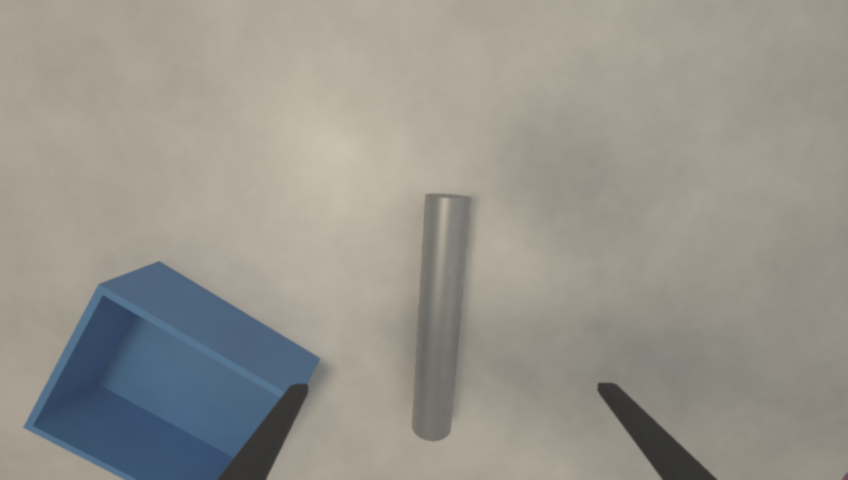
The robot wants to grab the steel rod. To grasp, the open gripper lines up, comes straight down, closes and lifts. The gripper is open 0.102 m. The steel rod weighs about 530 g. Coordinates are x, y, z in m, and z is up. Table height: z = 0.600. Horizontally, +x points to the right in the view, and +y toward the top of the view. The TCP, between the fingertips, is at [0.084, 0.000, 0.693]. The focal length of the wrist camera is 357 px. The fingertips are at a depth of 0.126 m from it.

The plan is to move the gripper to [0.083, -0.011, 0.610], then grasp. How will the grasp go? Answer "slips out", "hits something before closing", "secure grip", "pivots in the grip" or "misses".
secure grip

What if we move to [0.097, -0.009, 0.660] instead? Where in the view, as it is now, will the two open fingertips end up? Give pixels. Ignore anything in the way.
[362, 361] and [589, 360]

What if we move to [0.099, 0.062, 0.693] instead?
[342, 214] and [666, 213]

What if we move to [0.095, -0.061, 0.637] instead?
[369, 423] and [557, 422]

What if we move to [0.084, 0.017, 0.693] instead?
[305, 345] and [602, 344]

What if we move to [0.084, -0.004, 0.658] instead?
[334, 347] and [560, 345]

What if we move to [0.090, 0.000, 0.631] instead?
[358, 314] and [554, 313]

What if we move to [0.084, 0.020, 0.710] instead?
[286, 362] and [631, 361]

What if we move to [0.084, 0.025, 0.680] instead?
[315, 308] and [587, 307]
